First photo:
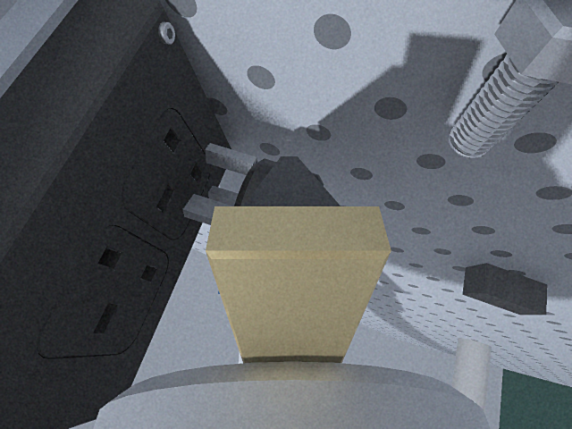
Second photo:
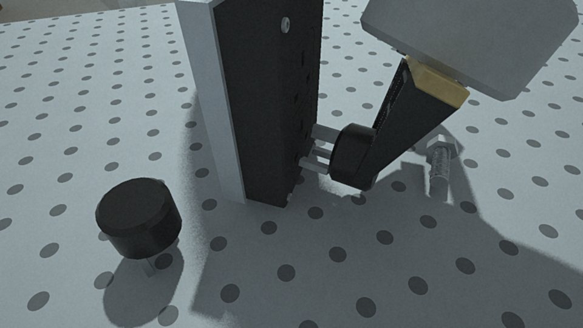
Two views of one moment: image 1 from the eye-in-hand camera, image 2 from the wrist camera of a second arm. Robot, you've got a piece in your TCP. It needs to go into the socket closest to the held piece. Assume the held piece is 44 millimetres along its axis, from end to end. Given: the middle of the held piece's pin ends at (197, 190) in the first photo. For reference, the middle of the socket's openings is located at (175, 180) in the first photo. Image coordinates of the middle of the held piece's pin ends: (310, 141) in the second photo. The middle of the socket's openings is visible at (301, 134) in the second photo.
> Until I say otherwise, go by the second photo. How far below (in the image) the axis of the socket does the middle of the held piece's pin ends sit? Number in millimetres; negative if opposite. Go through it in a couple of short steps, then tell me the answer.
Leading end at (310, 141), socket at (301, 134)
Gap along the axis ≈ 7.0 mm
Pushed straight in, it lands at (299, 139)
Its miss has a component of 5.2 px down in the image
Scale that way ≈ 1.59 px/mm
Offset = 5.2 / 1.59 = 3.3 mm
Answer: 3.3
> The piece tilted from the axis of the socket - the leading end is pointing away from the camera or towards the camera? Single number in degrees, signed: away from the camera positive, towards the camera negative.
7
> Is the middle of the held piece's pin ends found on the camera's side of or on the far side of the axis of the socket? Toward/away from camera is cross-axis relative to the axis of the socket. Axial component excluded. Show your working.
The second photo: leading end at (310, 141), socket at (301, 134)
The first photo: leading end at (197, 190), socket at (175, 180)
Let g be the gap along the axis, d the offset away from the second photo's camera, and s the offset downward in the second photo
s ≈ 3.3 mm
In the second photo it looks 6.0 mm out along the axis: 0.98 g + 0.22 d = 6.0
In the first photo it looks 1.7 mm across the axis (down is positive): -0.88 d - 0.48 s = 1.7
Solving: g = 7.0 mm, d = -3.7 mm
Answer: camera's side
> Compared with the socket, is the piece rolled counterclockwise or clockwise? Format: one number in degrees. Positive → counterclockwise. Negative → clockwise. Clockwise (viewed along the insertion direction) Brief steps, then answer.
Across its leading end, its midline runs from (307, 157) to (313, 123)
Matched to the socket, that would run from (309, 154) to (310, 126)
So it's rolled about 20° clockwise
Answer: -20
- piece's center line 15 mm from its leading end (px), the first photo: (235, 202)
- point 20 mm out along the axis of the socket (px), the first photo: (224, 192)
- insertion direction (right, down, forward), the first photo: [-0.95, -0.24, 0.22]
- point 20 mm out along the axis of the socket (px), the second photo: (332, 140)
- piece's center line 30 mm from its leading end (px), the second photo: (356, 156)
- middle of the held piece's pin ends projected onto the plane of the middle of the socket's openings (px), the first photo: (181, 186)
